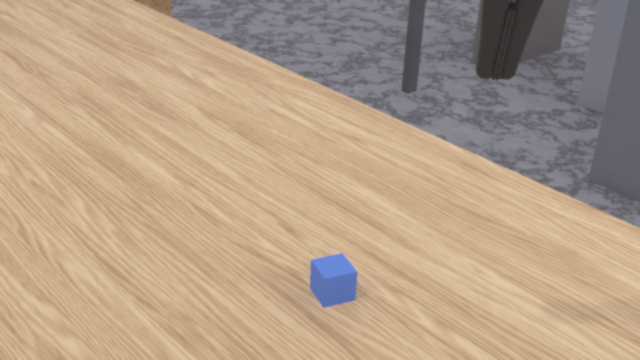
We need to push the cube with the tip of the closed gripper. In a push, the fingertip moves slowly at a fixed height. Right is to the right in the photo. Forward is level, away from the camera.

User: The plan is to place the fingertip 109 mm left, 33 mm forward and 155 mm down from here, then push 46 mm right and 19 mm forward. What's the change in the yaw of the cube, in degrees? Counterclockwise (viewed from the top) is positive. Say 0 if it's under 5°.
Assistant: 31
